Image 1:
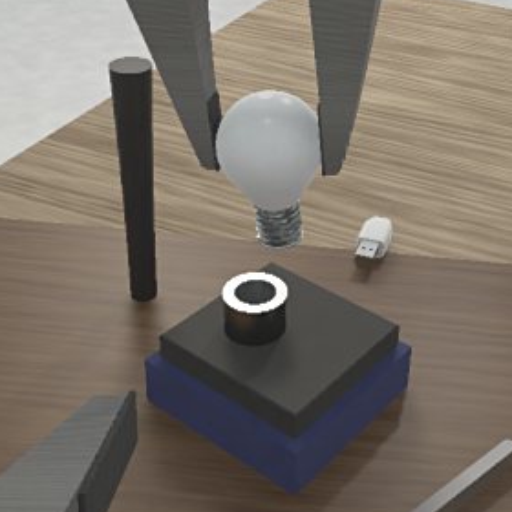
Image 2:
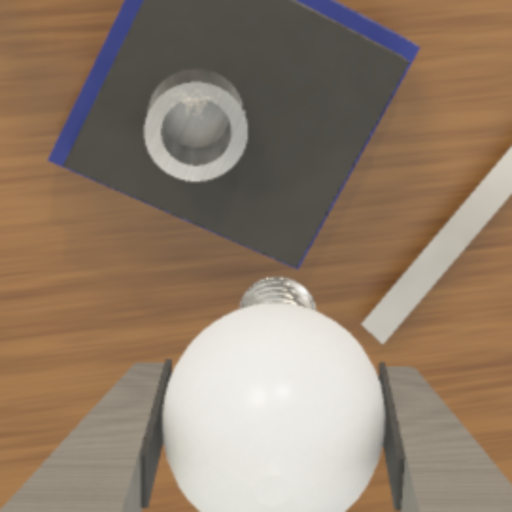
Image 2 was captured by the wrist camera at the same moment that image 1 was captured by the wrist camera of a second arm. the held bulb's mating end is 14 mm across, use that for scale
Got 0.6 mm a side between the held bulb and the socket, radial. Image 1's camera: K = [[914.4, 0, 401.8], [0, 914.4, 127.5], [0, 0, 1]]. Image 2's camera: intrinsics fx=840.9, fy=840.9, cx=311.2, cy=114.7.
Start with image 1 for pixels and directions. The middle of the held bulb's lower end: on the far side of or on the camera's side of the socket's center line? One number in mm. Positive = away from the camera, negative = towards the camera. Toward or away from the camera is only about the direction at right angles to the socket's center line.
-25.3
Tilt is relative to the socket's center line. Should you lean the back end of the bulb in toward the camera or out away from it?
toward
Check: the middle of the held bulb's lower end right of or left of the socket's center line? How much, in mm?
Right, 7.9 mm
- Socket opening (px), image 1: [255, 291]
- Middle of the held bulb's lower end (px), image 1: [280, 238]
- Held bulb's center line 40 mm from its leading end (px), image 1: [268, 120]
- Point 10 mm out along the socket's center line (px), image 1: [255, 268]
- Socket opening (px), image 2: [196, 132]
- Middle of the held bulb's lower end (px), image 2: [277, 310]
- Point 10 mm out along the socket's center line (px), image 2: [196, 145]
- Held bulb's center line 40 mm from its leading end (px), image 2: [273, 450]
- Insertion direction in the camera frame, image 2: [-0.14, -0.25, 0.96]
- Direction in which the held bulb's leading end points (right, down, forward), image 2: [-0.03, -0.24, 0.97]
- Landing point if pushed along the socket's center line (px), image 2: [260, 228]
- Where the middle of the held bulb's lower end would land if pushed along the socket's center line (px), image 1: [278, 339]
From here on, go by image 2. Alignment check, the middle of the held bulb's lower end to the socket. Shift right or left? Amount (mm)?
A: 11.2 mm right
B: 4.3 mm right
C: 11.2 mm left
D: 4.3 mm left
C
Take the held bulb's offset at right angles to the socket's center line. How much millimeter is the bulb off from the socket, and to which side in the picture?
11.2 mm to the right
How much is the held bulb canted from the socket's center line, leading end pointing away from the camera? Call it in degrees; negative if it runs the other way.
1
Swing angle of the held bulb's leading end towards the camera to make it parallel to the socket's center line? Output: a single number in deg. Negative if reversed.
1
